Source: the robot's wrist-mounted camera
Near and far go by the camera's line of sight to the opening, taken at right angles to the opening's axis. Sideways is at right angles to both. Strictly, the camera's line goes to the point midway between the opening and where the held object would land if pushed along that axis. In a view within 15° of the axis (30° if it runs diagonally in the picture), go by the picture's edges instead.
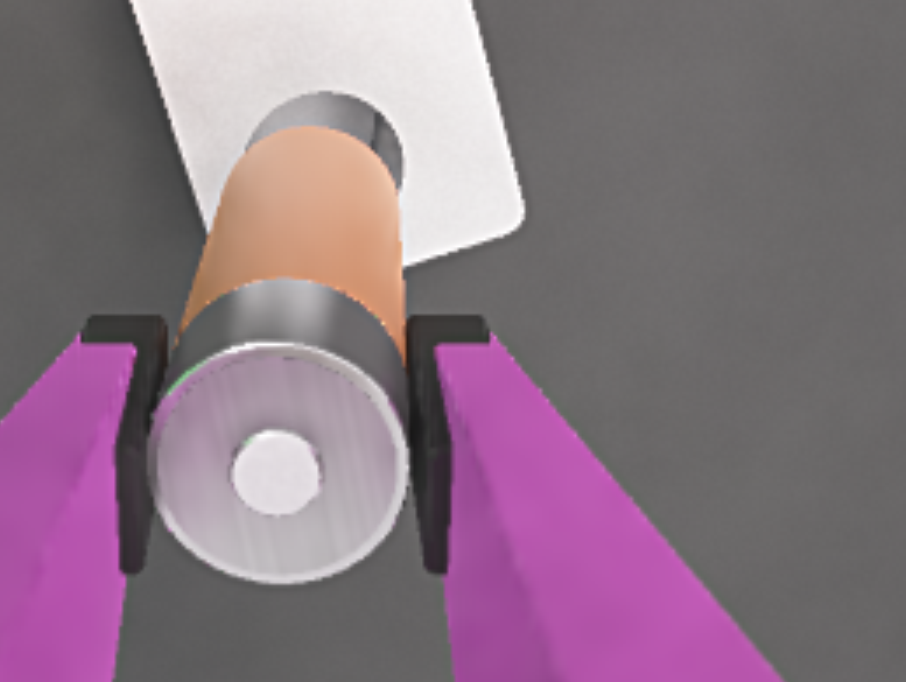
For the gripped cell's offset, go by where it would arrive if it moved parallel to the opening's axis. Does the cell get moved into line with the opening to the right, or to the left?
right

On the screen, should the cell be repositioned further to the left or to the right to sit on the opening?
It should be repositioned further to the right.

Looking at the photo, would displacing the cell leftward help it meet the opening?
No

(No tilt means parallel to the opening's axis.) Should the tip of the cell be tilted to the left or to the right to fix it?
The tip should be tilted to the left.

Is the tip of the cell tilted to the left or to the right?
The tip is tilted to the right.

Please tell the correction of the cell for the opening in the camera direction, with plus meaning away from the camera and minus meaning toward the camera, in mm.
+3.7 mm

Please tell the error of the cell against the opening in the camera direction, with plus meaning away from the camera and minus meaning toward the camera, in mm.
-3.7 mm

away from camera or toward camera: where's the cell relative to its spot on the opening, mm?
toward camera, 3.7 mm

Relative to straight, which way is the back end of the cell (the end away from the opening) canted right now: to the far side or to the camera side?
Camera side

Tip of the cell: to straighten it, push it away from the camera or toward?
Toward

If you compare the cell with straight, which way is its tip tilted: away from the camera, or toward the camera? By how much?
Away from the camera, 5 degrees
